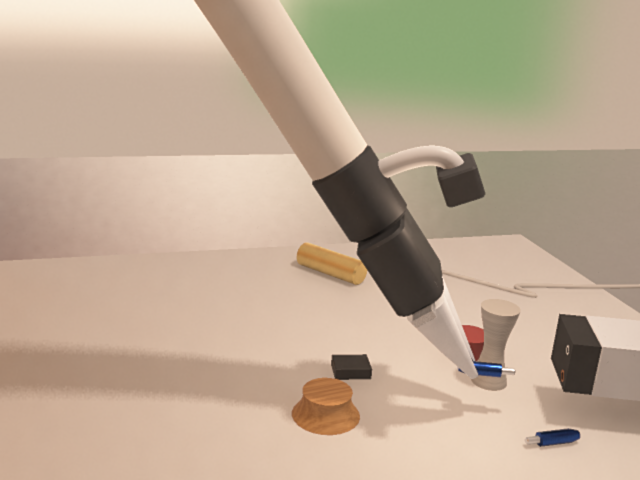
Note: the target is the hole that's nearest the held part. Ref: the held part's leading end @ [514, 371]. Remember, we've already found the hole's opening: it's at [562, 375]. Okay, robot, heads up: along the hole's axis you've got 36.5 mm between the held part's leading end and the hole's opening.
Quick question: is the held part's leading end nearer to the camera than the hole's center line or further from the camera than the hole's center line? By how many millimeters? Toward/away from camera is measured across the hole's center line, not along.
Can't tell exactly from this view: somewhere between 4.0 mm nearer and 9.0 mm further. I'd look again from closer, or from another side.
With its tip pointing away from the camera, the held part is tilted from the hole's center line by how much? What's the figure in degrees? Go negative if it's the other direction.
0.8
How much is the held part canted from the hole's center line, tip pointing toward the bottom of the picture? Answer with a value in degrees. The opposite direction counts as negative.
-0.4
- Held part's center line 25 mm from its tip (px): [482, 368]
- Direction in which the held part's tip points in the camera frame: [0.99, 0.08, -0.06]
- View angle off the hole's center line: 75.4°
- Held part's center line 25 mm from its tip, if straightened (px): [482, 368]
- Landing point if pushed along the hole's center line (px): [562, 376]
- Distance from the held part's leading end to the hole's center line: 1.1 mm
